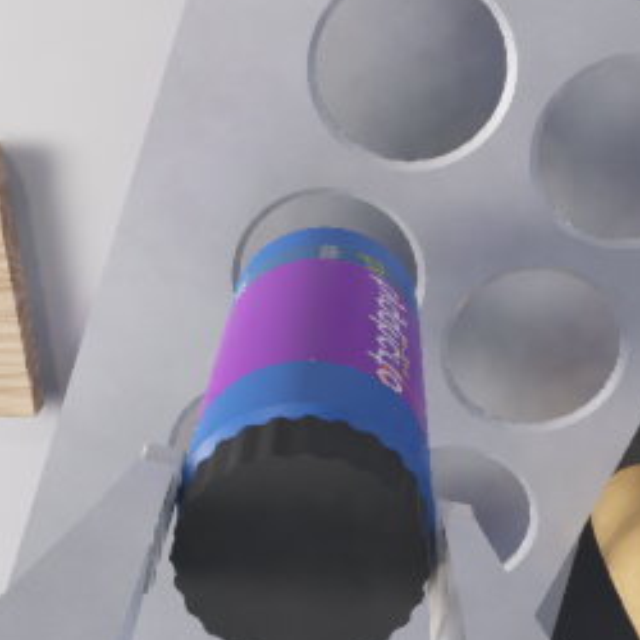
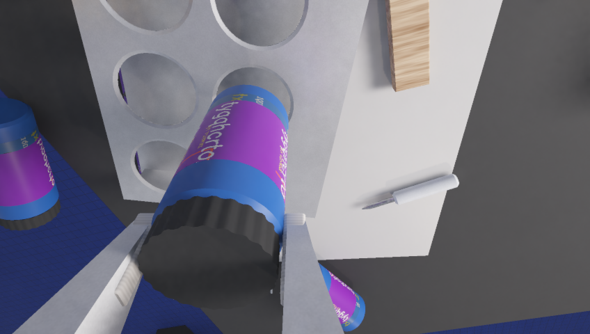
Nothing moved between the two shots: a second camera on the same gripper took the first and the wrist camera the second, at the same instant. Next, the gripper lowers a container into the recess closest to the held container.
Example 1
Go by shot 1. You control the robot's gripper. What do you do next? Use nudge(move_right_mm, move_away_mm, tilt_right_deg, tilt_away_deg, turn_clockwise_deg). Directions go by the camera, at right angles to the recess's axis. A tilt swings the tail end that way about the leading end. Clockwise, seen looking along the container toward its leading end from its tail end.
nudge(-0.1, 0.6, 0, 0, 0)
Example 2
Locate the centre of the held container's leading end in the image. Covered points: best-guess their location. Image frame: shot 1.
[326, 310]
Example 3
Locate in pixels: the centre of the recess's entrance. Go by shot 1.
[328, 279]
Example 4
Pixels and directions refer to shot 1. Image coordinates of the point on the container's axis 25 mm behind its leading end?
[321, 357]
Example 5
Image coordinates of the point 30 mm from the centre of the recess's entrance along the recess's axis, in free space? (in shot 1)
[323, 329]
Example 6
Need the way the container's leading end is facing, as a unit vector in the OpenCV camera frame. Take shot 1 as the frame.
[0.00, -0.42, 0.91]
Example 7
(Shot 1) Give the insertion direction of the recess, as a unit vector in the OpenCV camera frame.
[0.00, -0.42, 0.91]
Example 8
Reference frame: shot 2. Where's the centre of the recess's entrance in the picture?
[253, 104]
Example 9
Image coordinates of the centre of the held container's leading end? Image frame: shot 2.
[249, 121]
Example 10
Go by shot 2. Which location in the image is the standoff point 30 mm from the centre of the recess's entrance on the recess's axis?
[246, 128]
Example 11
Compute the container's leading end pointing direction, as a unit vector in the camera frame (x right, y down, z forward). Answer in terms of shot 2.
[0.00, -0.59, 0.81]
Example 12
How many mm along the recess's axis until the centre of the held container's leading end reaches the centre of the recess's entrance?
21 mm
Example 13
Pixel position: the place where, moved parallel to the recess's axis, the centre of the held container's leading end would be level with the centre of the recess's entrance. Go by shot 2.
[253, 105]
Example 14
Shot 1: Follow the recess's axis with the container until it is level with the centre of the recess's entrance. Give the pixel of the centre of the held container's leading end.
[329, 277]
